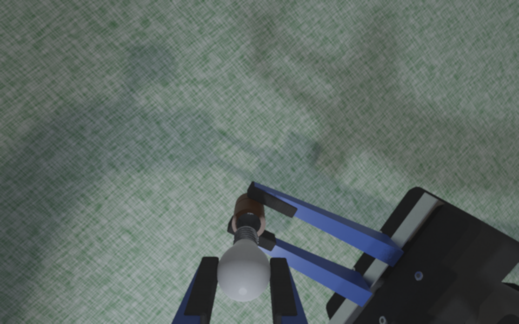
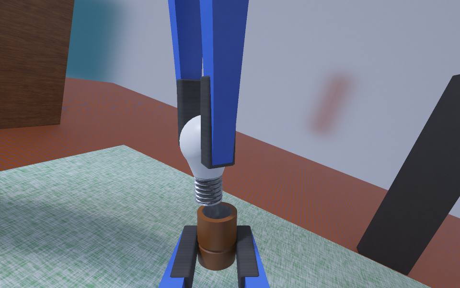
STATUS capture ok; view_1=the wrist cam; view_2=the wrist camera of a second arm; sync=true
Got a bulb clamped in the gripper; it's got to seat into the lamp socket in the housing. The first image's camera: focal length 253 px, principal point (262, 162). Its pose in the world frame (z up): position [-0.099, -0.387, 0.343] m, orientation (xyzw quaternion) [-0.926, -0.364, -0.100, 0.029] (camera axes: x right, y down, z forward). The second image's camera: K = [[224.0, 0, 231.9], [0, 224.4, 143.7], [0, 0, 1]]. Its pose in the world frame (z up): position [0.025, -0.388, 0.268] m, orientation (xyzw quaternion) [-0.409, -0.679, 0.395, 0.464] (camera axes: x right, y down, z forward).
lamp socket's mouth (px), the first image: (248, 224)
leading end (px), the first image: (246, 235)
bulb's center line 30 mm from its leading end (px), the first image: (243, 279)
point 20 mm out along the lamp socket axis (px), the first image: (247, 246)
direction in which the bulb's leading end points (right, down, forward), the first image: [-0.03, -0.28, 0.96]
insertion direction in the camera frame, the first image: [-0.03, -0.25, 0.97]
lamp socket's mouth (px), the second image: (217, 211)
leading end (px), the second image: (208, 199)
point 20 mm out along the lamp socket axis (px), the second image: (217, 167)
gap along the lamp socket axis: 0.0055 m
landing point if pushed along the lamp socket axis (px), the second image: (208, 211)
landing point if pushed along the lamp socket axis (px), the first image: (246, 230)
